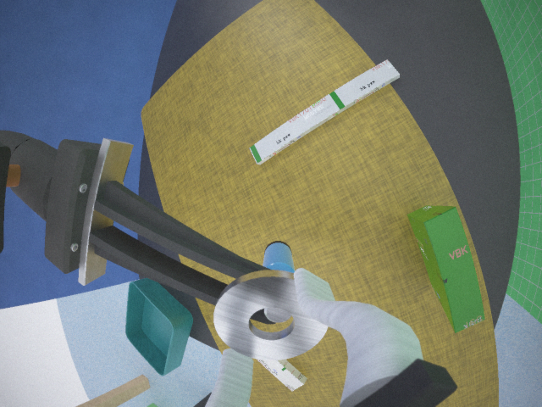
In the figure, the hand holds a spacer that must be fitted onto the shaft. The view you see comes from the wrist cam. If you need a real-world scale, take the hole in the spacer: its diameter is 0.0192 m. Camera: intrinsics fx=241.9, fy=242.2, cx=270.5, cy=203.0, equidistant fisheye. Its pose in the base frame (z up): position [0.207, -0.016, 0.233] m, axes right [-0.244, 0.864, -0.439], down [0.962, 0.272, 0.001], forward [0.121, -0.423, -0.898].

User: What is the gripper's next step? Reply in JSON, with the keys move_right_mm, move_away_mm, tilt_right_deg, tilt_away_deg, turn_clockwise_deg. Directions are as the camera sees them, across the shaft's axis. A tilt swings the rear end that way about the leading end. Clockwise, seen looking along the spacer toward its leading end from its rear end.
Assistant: {"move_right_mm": 3.4, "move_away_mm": 1.3, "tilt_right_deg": -1, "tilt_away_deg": -7, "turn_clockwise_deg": 0}
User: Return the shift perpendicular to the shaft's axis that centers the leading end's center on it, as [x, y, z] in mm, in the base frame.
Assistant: [0.5, 3.3, -1.6]
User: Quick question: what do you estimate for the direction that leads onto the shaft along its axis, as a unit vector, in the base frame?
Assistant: [0.00, -0.43, -0.90]
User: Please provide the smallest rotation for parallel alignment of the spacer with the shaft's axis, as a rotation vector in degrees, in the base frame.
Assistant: [3, -6, 3]
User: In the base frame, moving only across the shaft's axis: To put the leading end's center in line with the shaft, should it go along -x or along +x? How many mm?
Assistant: 0.5 mm +x
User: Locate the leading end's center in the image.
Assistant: [271, 316]
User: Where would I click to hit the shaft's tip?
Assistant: [279, 312]
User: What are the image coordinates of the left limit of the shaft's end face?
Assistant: [266, 312]
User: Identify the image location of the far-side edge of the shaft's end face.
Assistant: [279, 322]
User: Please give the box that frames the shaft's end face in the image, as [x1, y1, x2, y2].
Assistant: [266, 301, 292, 322]
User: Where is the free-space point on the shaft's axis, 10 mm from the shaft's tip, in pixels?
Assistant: [279, 324]
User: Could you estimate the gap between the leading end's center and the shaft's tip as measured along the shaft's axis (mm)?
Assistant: 6.0
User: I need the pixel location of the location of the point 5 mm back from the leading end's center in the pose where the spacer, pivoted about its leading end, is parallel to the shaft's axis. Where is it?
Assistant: [271, 323]
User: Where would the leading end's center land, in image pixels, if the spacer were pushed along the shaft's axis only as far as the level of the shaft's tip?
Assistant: [271, 309]
